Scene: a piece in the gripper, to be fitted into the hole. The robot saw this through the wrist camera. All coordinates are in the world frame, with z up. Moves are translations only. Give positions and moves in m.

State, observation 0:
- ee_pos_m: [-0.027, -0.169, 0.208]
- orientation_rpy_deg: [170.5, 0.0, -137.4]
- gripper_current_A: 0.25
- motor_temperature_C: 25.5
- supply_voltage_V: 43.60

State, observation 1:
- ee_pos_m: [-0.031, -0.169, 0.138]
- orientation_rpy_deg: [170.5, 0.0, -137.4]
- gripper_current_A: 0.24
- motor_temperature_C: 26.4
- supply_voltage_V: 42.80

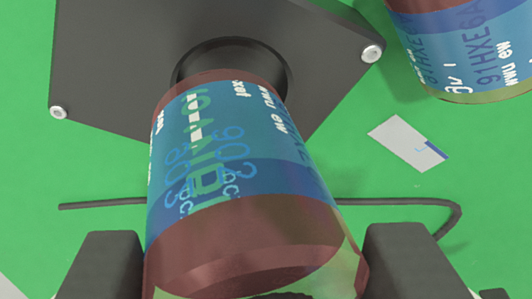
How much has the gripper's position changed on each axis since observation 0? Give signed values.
[-0.004, 0.000, -0.070]
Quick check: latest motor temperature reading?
26.4 C
